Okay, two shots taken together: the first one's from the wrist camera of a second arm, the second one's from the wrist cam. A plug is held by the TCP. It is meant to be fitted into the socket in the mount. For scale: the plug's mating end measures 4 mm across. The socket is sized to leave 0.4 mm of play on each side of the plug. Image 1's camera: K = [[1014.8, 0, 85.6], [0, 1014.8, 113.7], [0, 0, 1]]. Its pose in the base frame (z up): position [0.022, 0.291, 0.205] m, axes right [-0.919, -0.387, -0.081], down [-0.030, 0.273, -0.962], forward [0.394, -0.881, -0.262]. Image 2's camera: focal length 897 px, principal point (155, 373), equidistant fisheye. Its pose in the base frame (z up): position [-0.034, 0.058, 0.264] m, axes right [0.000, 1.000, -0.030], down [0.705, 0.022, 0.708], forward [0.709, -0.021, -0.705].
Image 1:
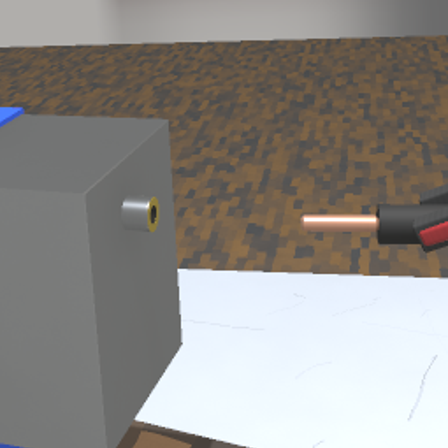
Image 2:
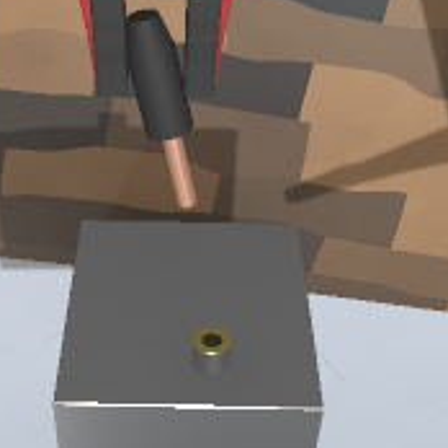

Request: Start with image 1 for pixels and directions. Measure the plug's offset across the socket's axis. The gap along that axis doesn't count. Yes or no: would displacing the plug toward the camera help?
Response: Yes
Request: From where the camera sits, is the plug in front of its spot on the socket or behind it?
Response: behind
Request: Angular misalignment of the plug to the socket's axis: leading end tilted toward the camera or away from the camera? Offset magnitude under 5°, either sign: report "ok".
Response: toward
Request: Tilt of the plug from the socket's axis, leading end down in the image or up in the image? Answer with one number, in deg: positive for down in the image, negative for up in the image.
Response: 4
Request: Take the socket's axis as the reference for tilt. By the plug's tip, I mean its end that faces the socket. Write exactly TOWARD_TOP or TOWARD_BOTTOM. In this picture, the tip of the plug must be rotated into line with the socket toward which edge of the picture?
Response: TOWARD_TOP
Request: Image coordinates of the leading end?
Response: (301, 223)
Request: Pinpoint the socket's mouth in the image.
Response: (153, 214)
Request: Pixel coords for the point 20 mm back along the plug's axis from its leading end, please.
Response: (386, 224)
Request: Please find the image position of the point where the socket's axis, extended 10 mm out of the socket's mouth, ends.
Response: (191, 217)
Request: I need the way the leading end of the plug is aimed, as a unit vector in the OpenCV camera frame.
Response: [-0.98, 0.01, 0.19]
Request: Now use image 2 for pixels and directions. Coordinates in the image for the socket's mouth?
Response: (211, 340)
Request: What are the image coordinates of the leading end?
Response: (187, 204)
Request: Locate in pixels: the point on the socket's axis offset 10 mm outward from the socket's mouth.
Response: (213, 307)
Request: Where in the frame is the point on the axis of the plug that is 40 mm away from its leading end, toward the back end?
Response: (144, 25)
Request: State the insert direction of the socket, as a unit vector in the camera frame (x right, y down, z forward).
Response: [0.00, 0.71, 0.71]
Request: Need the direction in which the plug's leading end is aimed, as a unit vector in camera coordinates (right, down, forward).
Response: [0.22, 0.71, 0.67]
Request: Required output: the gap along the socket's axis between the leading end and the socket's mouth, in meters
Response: 0.0359 m
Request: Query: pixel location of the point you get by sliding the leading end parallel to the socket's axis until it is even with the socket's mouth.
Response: (184, 333)
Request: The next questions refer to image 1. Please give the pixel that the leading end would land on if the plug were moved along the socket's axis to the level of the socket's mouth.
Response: (161, 213)
